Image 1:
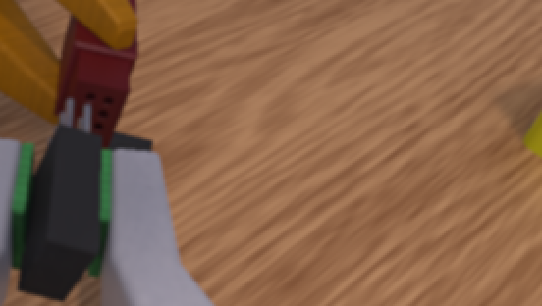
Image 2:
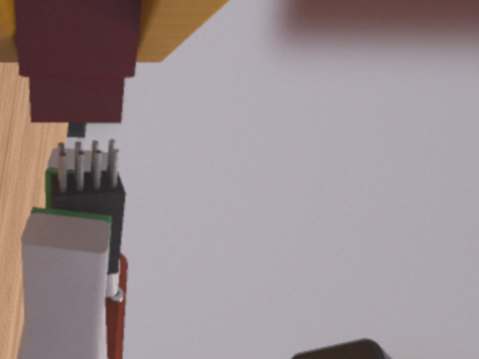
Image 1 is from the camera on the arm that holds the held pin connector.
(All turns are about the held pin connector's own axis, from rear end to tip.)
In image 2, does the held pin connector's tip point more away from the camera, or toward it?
Toward

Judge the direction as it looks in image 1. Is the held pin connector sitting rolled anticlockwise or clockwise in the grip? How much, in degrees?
Clockwise, 16.6 degrees
